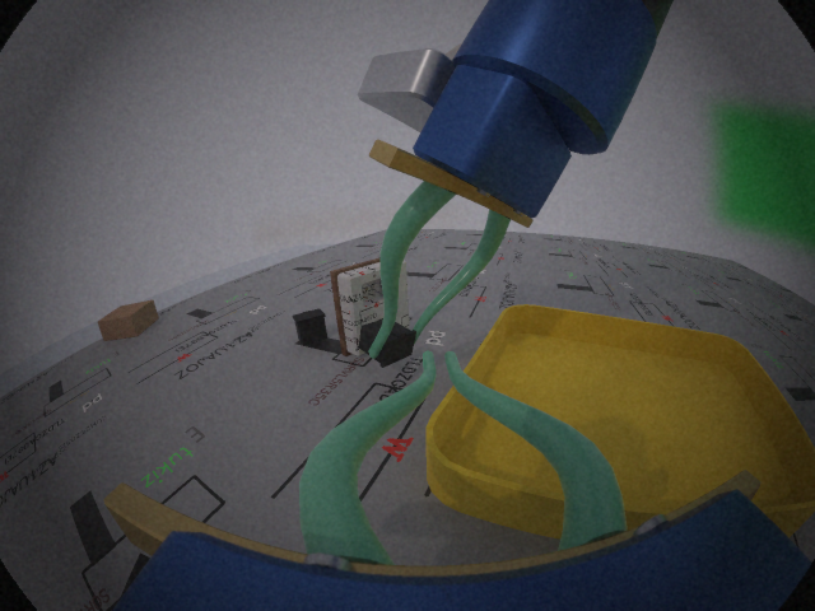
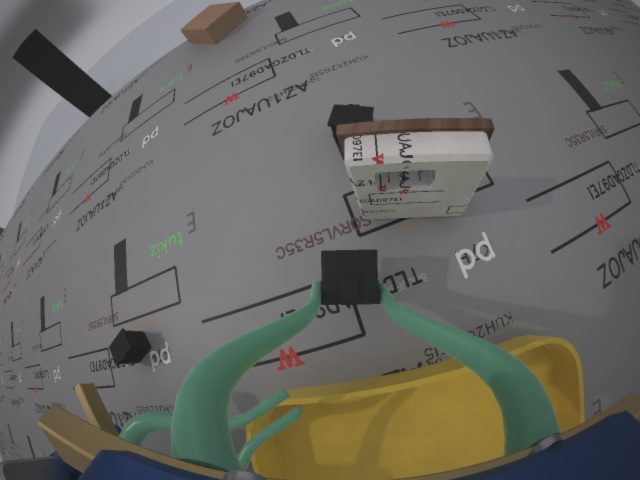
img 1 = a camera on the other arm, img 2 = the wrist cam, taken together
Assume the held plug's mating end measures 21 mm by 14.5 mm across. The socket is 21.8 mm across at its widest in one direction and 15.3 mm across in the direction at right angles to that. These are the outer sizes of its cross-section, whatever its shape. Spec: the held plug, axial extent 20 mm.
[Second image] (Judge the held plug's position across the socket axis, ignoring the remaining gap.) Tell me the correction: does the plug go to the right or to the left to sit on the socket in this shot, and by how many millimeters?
To the right, 22.1 millimeters

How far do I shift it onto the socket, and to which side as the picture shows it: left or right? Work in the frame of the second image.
22.1 mm to the right

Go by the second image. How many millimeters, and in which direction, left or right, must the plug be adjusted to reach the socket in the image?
22.1 mm, right

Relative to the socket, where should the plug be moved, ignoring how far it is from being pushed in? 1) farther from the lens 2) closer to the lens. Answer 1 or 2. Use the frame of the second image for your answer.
2

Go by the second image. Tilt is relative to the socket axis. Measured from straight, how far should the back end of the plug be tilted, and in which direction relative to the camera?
10°, toward the camera

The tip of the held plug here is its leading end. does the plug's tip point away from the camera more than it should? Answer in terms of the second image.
no

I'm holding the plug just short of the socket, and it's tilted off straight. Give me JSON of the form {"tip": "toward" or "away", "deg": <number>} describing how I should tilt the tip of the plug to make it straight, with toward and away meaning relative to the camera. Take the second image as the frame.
{"tip": "away", "deg": 10}
